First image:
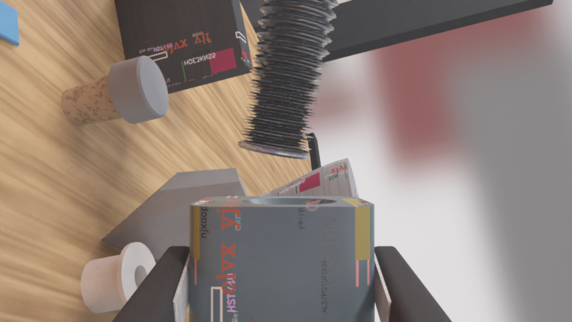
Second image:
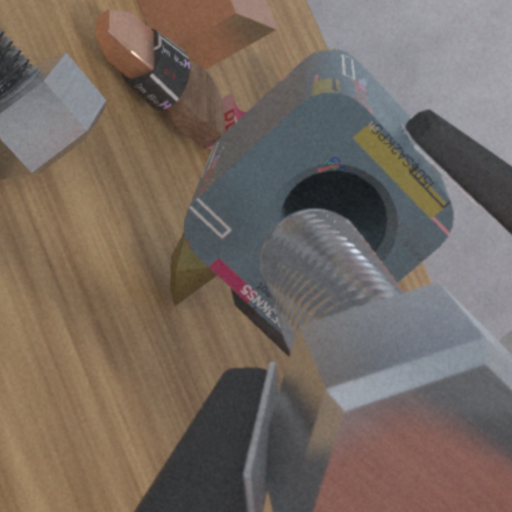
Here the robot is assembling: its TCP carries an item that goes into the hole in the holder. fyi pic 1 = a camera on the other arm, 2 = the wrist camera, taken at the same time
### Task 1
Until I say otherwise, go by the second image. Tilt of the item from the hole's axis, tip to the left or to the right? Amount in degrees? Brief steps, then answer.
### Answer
Tip at x=311, y=257
50 mm back along its center line: x=377, y=377
If it were straight, that would be at x=305, y=399
The difference has a component of 71.2 px to the right
At about 7.34 px/mm, that's 71.2 / 7.34 = 9.7 mm
Its rear end leans asin(9.7 / 50) = 11° that way, so its tip points to the left
Answer: left, 11°
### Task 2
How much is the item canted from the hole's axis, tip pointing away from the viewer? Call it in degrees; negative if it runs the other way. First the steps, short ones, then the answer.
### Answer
Tip at x=311, y=257
50 mm back along its center line: x=377, y=377
If it were straight, that would be at x=305, y=399
The difference has a component of 17.9 px toward the viewer
At about 6.45 px/mm, that's 17.9 / 6.45 = 2.8 mm
Its rear end leans asin(2.8 / 50) = 3° that way, so its tip points away from the viewer
Answer: 3
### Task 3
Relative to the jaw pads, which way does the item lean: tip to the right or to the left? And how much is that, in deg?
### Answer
left, 15°
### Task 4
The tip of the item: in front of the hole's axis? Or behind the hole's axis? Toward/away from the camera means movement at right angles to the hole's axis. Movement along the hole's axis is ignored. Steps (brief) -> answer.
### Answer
The second image: tip at x=311, y=257, hole at x=334, y=225
The first image: tip at x=273, y=152, hole at x=288, y=201
Let g be the gap along the axis, d the offset away from the second image's camera, and s the offset to the right in the second image
s ≈ -4.1 mm
In the second image it looks 5.9 mm out along the axis: 0.35 g + 0.93 d + 0.03 s = 5.9
In the first image it looks 12.7 mm out along the axis: 1.0 g - 0.05 d - 0.05 s = 12.7
Solving: g = 12.6 mm, d = 1.7 mm
Answer: behind
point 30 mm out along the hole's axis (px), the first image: x=288, y=86
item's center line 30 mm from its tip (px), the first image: x=293, y=39
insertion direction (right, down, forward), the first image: [0.00, 1.00, -0.02]
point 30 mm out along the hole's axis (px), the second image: x=334, y=288
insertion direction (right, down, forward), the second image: [-0.08, -0.33, 0.94]
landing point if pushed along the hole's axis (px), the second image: x=312, y=232
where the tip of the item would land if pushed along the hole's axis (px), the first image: x=273, y=200
